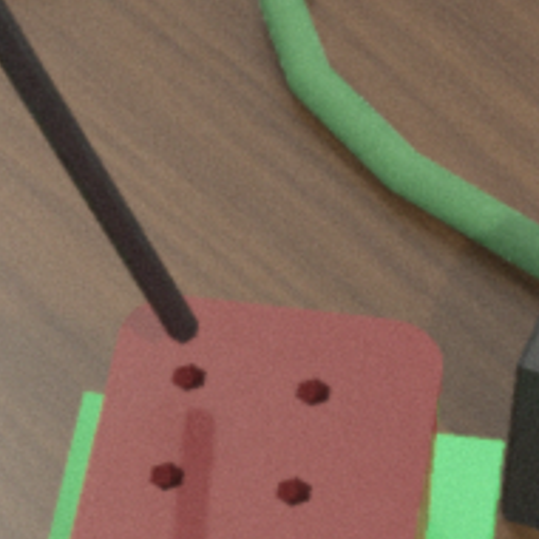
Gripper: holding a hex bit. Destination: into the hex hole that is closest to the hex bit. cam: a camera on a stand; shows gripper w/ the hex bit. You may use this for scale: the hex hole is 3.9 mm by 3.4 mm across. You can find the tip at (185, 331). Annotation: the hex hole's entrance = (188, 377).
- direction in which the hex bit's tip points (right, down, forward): [0.36, 0.39, 0.85]

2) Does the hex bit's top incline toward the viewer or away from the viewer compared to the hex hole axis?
toward

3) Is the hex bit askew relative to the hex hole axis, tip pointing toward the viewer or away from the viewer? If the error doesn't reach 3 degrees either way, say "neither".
away
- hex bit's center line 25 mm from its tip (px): (104, 200)
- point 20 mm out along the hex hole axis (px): (188, 239)

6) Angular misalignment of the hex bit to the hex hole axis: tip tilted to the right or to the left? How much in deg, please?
18 degrees right

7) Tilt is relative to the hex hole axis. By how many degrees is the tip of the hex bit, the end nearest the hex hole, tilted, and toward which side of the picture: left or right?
18° to the right
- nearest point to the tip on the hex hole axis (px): (188, 333)
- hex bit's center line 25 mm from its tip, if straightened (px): (184, 151)
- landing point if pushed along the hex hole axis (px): (185, 374)
